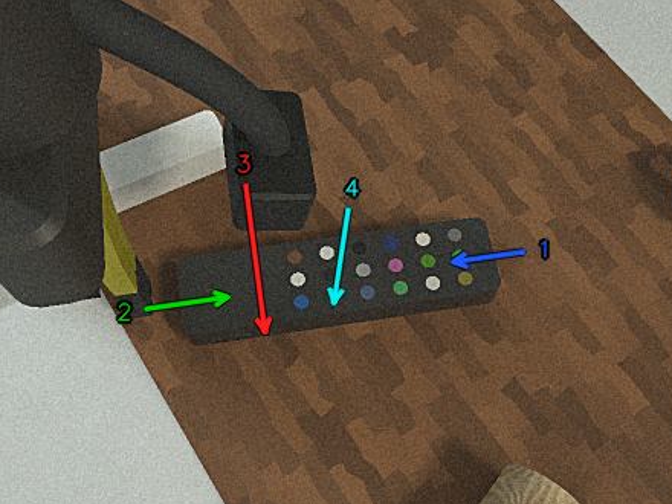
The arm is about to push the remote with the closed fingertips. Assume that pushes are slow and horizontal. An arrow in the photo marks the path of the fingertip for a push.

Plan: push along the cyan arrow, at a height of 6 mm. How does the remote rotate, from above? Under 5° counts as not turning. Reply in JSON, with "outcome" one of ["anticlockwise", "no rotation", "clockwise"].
{"outcome": "no rotation"}
